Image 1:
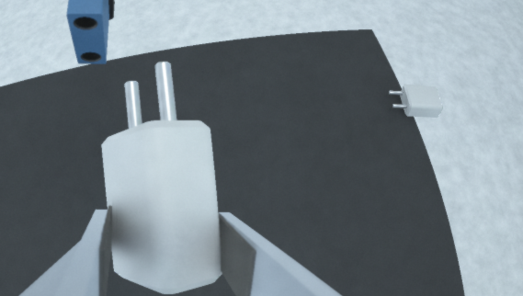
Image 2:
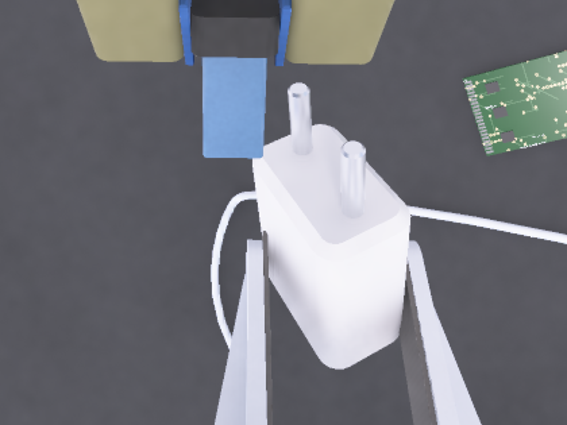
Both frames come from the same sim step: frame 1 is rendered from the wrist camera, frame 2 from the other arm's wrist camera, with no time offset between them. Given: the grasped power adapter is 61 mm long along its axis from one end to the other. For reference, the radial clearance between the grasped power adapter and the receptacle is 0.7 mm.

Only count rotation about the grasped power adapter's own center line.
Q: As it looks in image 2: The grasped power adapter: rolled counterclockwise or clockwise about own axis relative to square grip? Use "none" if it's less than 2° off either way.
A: Counterclockwise
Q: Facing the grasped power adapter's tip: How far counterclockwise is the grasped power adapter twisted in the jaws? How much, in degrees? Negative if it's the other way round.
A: 26
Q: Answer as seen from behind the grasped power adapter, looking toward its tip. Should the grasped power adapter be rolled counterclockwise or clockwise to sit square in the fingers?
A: Counterclockwise
